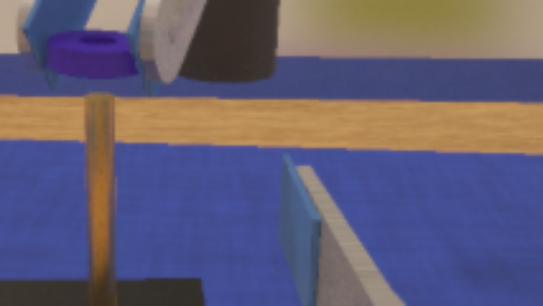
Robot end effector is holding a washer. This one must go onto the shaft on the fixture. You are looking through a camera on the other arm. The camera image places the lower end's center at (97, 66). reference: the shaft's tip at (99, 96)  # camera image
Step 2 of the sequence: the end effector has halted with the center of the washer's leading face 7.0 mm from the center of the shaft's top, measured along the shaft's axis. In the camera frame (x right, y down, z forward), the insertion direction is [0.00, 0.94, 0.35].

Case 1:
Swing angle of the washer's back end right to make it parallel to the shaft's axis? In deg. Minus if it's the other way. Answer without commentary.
-2
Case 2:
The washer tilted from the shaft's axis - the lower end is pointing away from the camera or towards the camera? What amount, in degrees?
Away, 1°
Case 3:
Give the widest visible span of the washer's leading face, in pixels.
101 px
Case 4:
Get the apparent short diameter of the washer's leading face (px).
25 px
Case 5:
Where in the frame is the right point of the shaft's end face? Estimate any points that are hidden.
(114, 96)
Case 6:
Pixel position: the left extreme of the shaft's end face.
(83, 96)
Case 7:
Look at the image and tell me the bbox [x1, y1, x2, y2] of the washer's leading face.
[46, 54, 148, 79]
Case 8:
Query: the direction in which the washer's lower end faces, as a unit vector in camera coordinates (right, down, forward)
[-0.04, 0.93, 0.36]
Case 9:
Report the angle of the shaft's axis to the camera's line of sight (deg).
75°
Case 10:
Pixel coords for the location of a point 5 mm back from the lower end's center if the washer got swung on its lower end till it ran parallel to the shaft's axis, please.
(97, 40)
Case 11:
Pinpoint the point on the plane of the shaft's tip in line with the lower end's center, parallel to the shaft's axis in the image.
(98, 100)
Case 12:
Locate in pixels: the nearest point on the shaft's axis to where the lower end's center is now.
(98, 62)
